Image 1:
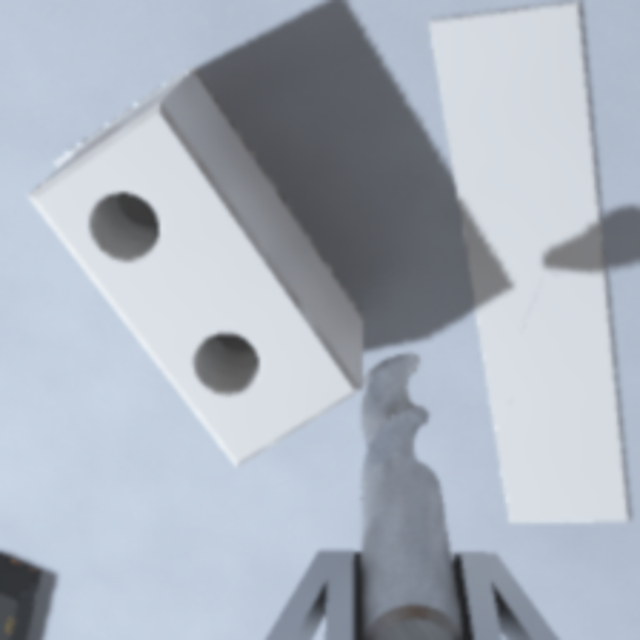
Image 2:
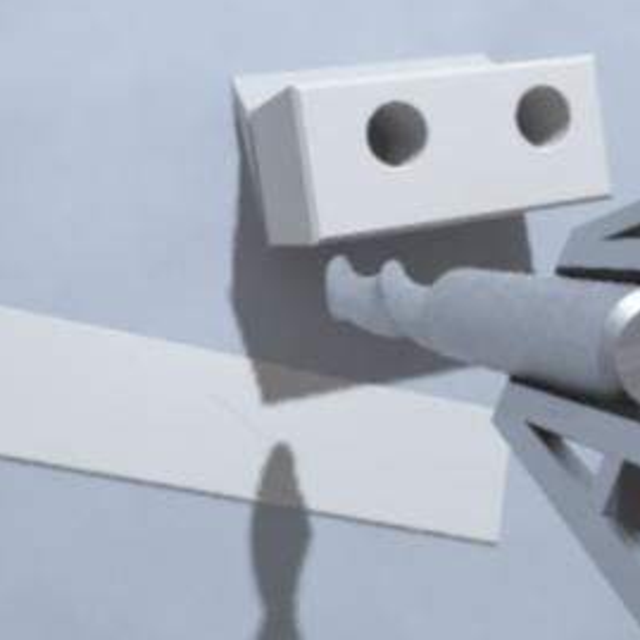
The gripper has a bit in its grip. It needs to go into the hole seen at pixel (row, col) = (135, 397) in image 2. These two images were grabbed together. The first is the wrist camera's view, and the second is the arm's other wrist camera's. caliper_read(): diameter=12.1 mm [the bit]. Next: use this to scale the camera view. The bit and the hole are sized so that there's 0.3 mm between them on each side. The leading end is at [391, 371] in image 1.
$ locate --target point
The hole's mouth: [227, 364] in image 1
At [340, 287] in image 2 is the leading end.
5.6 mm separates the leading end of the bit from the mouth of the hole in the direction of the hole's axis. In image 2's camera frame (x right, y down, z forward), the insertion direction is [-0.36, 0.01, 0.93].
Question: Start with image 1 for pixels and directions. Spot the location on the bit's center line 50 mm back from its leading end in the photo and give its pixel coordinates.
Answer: [399, 469]
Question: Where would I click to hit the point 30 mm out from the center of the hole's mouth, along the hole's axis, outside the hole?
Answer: [211, 421]
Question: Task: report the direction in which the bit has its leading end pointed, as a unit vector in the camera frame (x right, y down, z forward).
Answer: [-0.04, -0.42, 0.91]
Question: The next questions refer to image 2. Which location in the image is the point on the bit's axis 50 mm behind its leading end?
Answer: [437, 307]
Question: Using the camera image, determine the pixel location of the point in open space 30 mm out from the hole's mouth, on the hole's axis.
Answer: [450, 118]
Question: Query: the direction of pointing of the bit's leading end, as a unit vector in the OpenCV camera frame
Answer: [-0.39, 0.00, 0.92]
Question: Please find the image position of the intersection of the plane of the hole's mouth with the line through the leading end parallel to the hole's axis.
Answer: [333, 286]
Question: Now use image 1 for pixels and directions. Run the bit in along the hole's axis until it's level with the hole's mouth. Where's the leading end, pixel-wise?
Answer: [391, 361]
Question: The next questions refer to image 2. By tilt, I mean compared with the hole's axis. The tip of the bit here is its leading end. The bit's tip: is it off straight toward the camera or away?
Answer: Toward, by 2°.
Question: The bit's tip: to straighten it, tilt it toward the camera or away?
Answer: Away, by 2°.
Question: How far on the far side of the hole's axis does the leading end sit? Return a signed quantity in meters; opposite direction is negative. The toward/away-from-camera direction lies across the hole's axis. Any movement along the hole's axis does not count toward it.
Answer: -0.0158
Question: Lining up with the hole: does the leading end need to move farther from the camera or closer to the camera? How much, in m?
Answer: Farther, 0.0158 m
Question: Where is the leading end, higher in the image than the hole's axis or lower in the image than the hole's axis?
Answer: Lower
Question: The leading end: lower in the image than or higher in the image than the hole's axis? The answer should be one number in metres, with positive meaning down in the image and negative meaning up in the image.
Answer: 0.0278
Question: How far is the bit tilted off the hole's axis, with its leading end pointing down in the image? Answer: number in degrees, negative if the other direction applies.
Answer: -1
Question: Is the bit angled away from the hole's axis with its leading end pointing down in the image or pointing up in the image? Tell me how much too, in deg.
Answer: Up, 1°
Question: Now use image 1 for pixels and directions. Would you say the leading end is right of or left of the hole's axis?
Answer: Right
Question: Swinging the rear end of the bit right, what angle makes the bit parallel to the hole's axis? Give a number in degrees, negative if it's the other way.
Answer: 0
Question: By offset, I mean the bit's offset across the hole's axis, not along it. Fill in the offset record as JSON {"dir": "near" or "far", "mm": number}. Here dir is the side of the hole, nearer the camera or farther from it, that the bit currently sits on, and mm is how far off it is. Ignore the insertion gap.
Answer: {"dir": "near", "mm": 4.6}
